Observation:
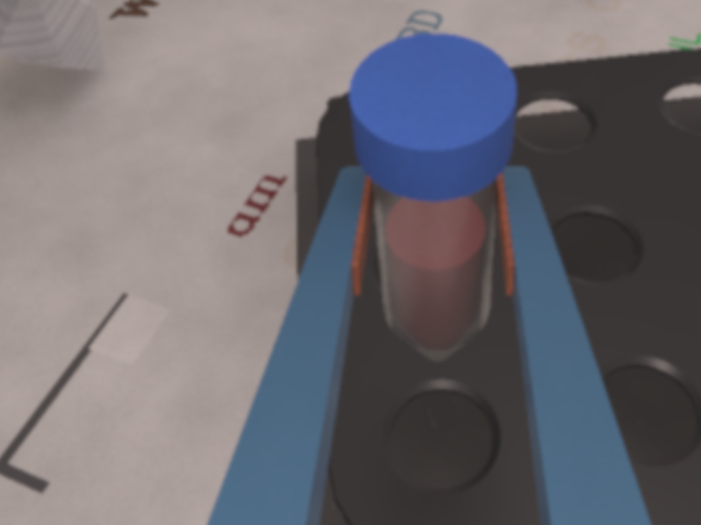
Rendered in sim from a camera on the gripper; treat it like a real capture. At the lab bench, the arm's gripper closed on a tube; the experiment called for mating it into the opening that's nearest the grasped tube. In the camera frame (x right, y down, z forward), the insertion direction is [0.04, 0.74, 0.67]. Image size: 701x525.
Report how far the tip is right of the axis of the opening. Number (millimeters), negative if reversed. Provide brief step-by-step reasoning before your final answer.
Tip at [437, 350], opening at [441, 434]
Gap along the axis ≈ 22.7 mm
Pushed straight in, it lands at [440, 415]
Its miss has a component of 0.2 px left
Scale that way ≈ 5.44 px/mm
Offset = 0.2 / 5.44 = 0.0 mm
Answer: 0.0

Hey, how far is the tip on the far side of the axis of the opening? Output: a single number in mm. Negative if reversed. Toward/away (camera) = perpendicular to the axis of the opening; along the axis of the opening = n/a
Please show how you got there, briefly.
Tip at [437, 350], opening at [441, 434]
Gap along the axis ≈ 22.7 mm
Pushed straight in, it lands at [440, 415]
Its miss has a component of 18.9 px away from the camera
Scale that way ≈ 5.23 px/mm
Offset = 18.9 / 5.23 = 3.6 mm
Answer: 3.6

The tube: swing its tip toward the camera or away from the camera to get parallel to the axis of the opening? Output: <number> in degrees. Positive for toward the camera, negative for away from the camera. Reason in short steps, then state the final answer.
Tip at [437, 350]
50 mm back along its center line: [433, 153]
If it were straight, that would be at [428, 144]
The difference has a component of 9.5 px toward the camera
At about 5.65 px/mm, that's 9.5 / 5.65 = 1.7 mm
Its rear end leans asin(1.7 / 50) = 2° that way, so its tip points away from the camera
Answer: 2

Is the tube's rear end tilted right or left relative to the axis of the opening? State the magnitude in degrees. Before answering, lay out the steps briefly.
Tip at [437, 350]
50 mm back along its center line: [433, 153]
If it were straight, that would be at [428, 144]
The difference has a component of 4.8 px right
At about 7.76 px/mm, that's 4.8 / 7.76 = 0.6 mm
Its rear end leans asin(0.6 / 50) = 1° that way, so its tip points left
Answer: Right, 1°

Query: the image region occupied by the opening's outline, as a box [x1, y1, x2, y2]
[390, 386, 492, 486]

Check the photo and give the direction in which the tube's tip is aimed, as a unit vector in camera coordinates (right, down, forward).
[0.03, 0.72, 0.70]

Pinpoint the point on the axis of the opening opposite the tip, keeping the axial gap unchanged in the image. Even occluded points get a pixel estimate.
[438, 369]
